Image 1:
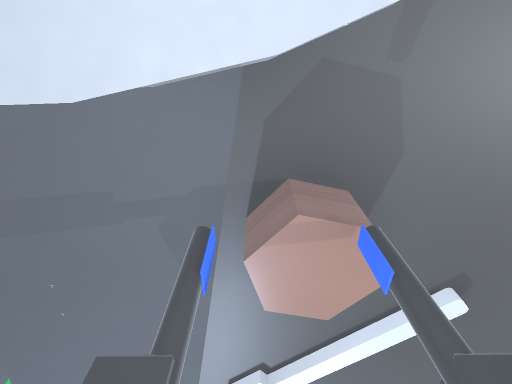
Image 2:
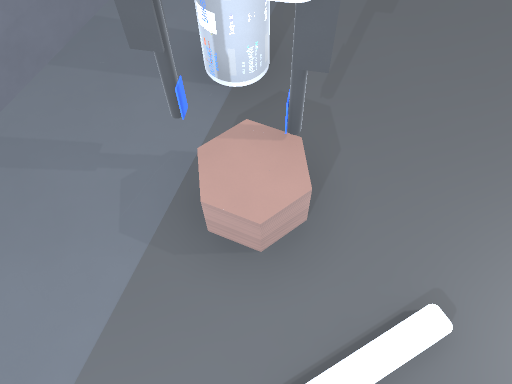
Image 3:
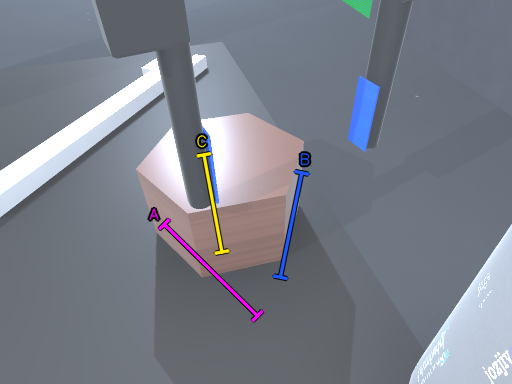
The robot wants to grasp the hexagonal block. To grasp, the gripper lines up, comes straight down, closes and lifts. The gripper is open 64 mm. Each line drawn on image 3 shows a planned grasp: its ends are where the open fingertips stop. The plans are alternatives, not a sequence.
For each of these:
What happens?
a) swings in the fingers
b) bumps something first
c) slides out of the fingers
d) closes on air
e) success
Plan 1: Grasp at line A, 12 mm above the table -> b
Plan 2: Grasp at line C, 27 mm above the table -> b
